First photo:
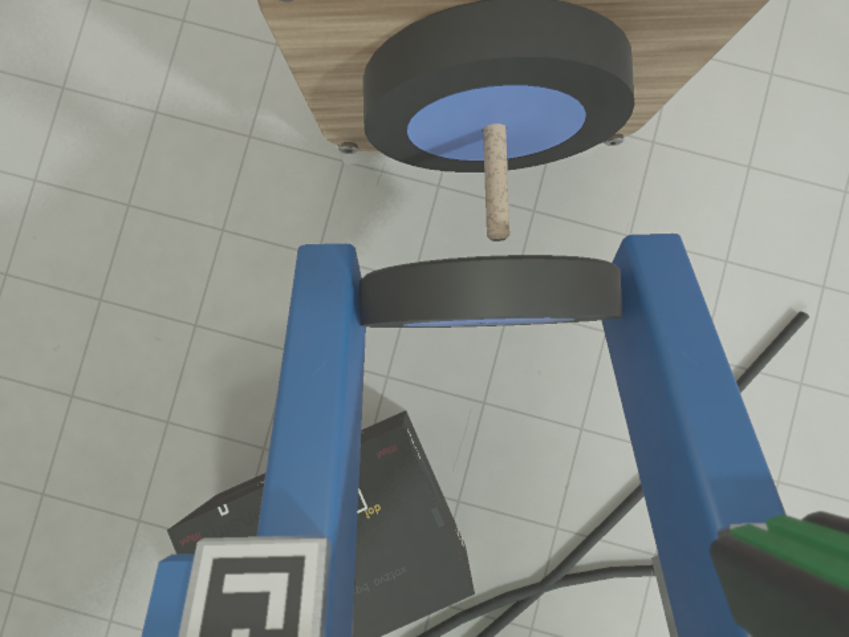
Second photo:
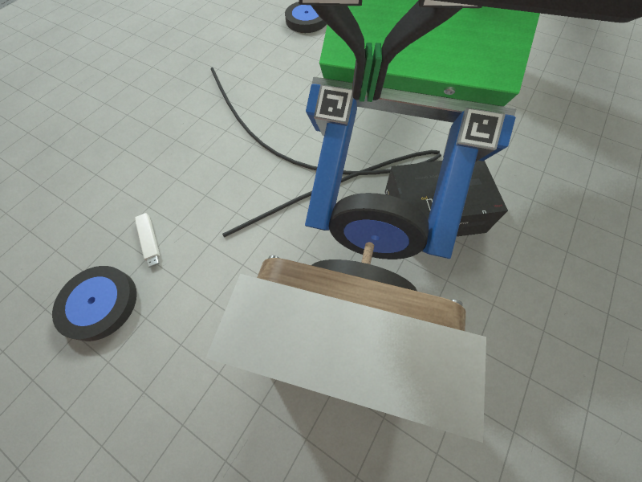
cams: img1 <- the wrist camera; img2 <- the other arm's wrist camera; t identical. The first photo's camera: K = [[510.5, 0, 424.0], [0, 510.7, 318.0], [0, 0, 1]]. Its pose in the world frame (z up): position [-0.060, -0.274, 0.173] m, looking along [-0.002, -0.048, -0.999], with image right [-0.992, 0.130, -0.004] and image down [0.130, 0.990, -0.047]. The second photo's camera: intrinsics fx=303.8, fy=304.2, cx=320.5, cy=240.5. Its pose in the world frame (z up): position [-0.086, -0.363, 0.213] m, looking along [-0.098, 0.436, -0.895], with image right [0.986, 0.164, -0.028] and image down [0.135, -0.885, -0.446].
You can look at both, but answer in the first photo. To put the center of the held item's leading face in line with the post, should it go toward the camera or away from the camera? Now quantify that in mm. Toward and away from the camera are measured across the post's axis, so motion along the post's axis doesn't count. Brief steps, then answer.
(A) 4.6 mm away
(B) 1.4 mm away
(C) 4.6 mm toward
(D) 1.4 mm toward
The first photo: leading end at [485, 276], post at [498, 240]
The second photo: leading end at [375, 237], post at [370, 243]
Let g be the gap along the axis, d the offset away from the first photo's camera, and s the offset to the right in the first photo
s ≈ -2.8 mm
In the first photo it looks 7.2 mm out along the axis: 0.98 g + 0.19 d = 7.2
In the second photo it looks 3.5 mm out along the axis: 0.89 g - 0.45 d + 0.07 s = 3.5
Solving: g = 6.5 mm, d = 4.6 mm
Answer: C
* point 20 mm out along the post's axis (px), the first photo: [502, 341]
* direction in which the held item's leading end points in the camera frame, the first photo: [-0.03, -1.00, 0.05]
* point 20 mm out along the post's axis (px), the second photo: [377, 211]
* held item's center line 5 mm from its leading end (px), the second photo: [377, 229]
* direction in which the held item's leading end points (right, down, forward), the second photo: [-0.26, 0.87, -0.42]
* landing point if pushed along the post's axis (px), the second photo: [373, 248]
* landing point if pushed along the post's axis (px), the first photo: [484, 245]
